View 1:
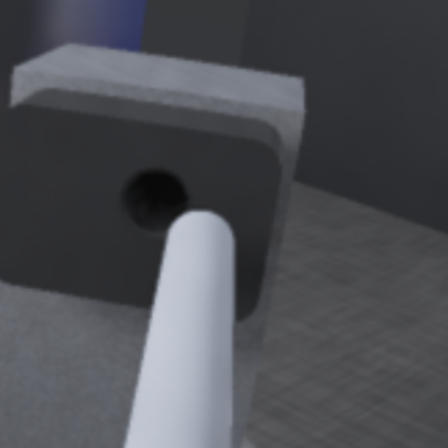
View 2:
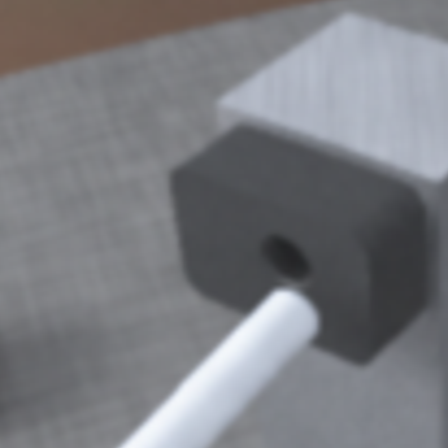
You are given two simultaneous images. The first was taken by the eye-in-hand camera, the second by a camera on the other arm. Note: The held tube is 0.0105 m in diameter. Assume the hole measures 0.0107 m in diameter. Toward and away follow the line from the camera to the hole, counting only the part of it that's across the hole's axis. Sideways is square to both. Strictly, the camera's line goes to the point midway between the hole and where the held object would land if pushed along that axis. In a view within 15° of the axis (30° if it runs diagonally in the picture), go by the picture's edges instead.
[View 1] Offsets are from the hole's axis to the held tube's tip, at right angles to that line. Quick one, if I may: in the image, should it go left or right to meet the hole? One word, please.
left
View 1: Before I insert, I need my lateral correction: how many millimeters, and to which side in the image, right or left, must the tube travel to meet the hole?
9.2 mm, left
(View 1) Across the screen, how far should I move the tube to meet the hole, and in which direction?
9.2 mm to the left
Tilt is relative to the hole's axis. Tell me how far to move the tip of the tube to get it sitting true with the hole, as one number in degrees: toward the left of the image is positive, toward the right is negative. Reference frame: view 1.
-4.0°
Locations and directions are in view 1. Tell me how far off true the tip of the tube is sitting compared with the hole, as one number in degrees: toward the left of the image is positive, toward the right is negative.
4.0°
